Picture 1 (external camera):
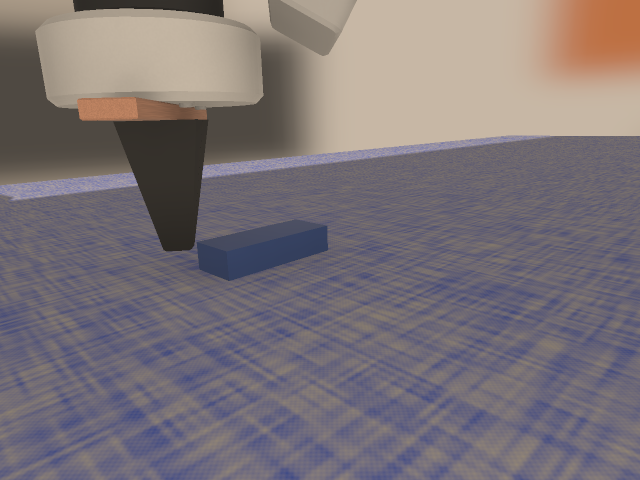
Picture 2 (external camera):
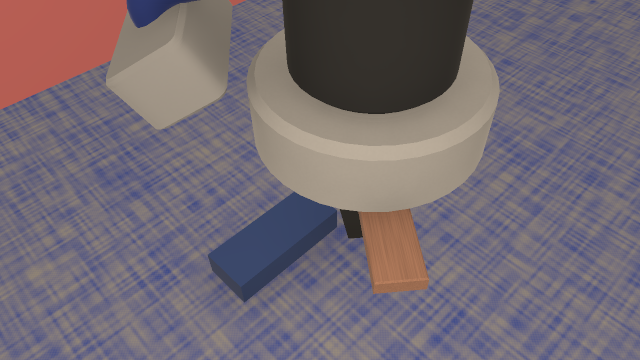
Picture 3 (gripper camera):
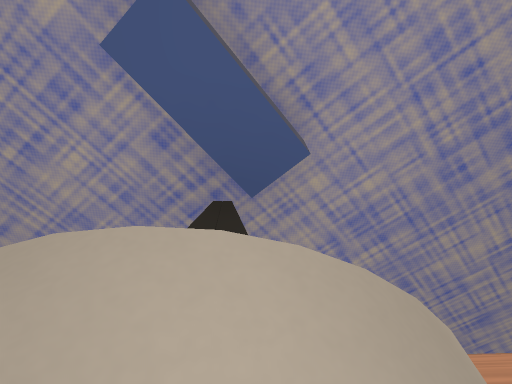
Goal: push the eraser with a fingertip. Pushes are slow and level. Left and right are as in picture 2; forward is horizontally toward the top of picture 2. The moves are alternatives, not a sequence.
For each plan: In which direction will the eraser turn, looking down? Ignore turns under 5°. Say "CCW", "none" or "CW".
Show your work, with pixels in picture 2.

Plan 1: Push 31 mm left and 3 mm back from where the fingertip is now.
Center of mass: (275, 240)
Path: (360, 233) to (293, 238)
The line of the push goes through the center of mass.
The fingertip meets that side 50° from head-on, so it slides along it, and the force ends up right of the center of mass.
That turns it counterclockwise.
Answer: CCW

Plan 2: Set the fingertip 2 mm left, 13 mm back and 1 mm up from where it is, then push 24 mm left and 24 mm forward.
Center of mass: (275, 240)
Path: (358, 255) to (305, 213)
Looking along the push, its line passes 19 mm right of the center of mass.
Pushing on the right turns it counterclockwise.
Answer: CCW

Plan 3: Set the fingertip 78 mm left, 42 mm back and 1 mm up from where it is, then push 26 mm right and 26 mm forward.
Center of mass: (275, 240)
Path: (173, 317) to (244, 262)
The line of the push goes through the center of mass.
That leaves almost no lever to turn it.
Answer: none

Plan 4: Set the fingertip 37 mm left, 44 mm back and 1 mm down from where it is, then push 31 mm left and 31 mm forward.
Center of mass: (275, 240)
Path: (274, 323) to (210, 260)
Looking along the push, its line passes 27 mm left of the center of mass.
Pushing on the left turns it clockwise.
Answer: CW

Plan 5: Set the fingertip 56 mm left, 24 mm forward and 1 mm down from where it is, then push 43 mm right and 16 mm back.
Center of mass: (275, 240)
Path: (243, 196) to (332, 221)
Looking along the push, its line passes 19 mm left of the center of mass.
Pushing on the left turns it clockwise.
Answer: CW

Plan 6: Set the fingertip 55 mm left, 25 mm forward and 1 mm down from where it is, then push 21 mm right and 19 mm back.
Center of mass: (275, 240)
Path: (245, 195) to (286, 224)
Looking along the push, its line passes 10 mm left of the center of mass.
Pushing on the left turns it clockwise.
Answer: CW
